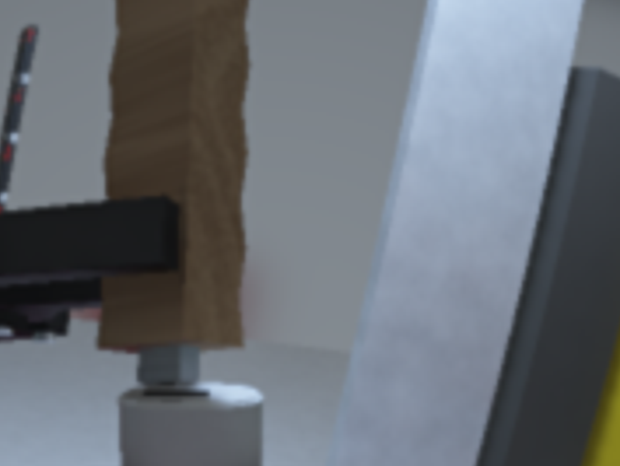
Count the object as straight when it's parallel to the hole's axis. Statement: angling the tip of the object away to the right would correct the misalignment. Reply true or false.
true
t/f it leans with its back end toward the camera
false
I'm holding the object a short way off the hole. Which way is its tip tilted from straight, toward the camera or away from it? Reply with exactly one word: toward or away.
toward
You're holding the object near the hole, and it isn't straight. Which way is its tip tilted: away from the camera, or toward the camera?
toward
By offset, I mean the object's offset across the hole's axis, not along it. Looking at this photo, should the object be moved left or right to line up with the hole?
It should be moved right.
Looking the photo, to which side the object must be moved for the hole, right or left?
Right
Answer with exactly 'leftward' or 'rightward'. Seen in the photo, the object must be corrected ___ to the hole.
rightward
